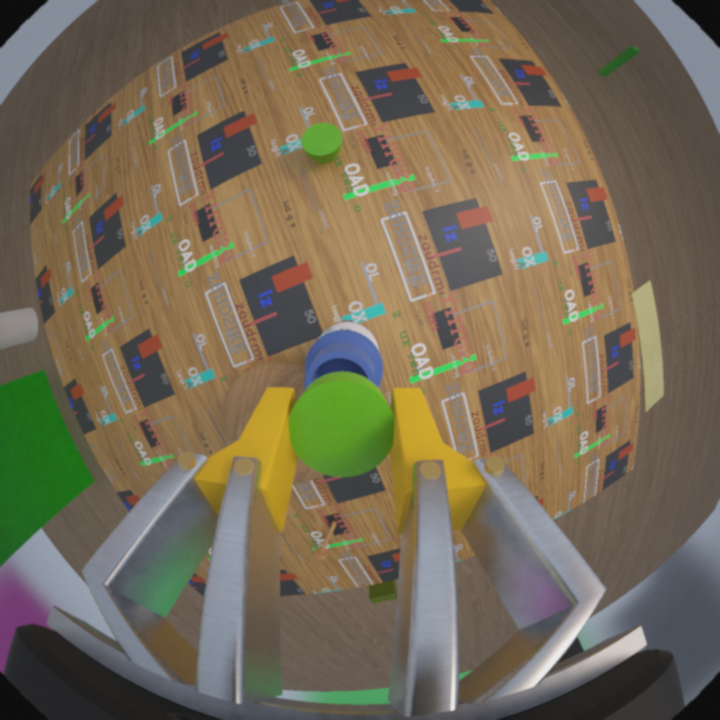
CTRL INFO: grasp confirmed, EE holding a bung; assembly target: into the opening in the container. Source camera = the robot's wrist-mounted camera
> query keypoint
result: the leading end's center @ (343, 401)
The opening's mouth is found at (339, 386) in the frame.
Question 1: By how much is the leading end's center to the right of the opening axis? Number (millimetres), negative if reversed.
2

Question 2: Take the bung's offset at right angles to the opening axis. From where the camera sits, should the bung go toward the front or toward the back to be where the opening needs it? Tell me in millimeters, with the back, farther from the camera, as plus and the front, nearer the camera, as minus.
+8 mm

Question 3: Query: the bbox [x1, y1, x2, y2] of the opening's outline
[310, 358, 369, 414]

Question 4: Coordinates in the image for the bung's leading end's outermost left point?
(312, 396)

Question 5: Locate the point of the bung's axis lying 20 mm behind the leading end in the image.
(342, 425)

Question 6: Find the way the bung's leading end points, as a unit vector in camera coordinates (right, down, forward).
[-0.04, -0.22, 0.98]

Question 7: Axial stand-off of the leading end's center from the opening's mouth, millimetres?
41 mm

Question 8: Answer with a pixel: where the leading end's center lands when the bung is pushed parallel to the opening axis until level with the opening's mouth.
(347, 372)

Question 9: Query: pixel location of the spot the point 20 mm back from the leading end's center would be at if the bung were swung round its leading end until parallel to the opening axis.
(339, 425)
